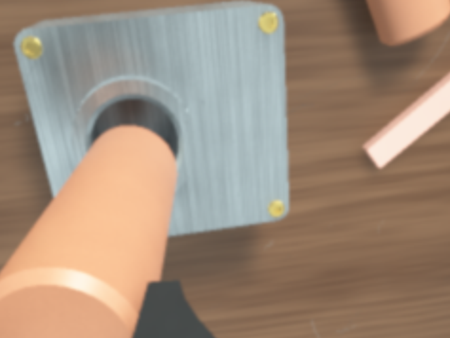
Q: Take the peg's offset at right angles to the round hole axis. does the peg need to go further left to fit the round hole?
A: no
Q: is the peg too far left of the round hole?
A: yes
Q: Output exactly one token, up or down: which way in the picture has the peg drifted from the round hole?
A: down
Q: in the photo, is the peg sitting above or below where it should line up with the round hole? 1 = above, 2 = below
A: 2
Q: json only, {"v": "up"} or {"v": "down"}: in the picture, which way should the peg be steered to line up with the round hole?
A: {"v": "up"}
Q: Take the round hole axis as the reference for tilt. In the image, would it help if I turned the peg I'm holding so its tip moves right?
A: No
